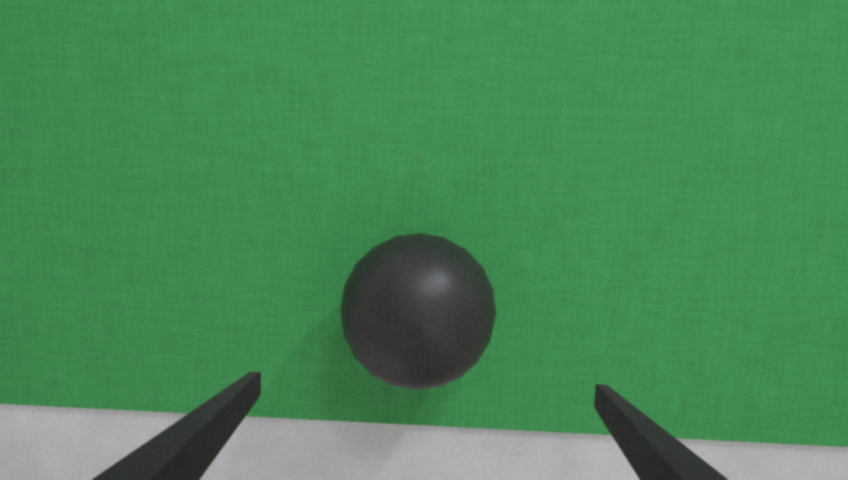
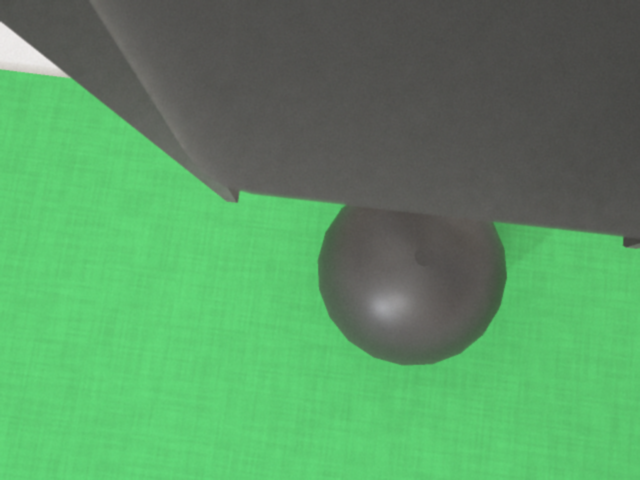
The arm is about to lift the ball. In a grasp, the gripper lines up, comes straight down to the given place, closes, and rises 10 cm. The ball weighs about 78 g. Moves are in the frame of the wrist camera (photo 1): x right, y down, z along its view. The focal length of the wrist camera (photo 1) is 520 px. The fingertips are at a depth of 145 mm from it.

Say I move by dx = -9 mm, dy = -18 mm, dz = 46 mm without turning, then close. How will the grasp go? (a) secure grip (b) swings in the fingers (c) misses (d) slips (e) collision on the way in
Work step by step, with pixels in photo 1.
Open fingertips: (275, 300) and (529, 308)
Their height above the table: 54 mm
Way in: clear.
The fingers overlap it by 9 mm from their tips.
They meet a corner or a slope.
That's too steep for friction to hold.
Answer: d

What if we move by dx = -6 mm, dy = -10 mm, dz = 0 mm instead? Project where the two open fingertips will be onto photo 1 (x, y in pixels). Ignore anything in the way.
(238, 345) and (571, 357)

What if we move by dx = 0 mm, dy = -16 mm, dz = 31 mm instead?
(289, 309) and (564, 318)
